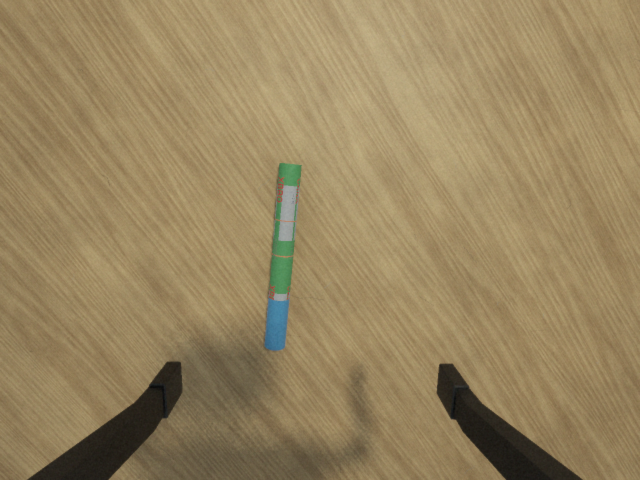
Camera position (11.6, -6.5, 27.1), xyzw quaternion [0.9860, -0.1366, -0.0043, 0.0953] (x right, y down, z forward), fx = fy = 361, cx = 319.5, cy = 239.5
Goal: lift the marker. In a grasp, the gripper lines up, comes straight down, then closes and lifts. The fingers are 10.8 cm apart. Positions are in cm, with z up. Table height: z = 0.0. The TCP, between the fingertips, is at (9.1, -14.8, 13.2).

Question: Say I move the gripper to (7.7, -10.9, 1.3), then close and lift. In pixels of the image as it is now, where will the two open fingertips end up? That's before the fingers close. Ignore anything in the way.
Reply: (204, 243) and (352, 245)

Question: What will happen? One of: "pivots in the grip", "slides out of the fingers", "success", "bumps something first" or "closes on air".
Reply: slides out of the fingers
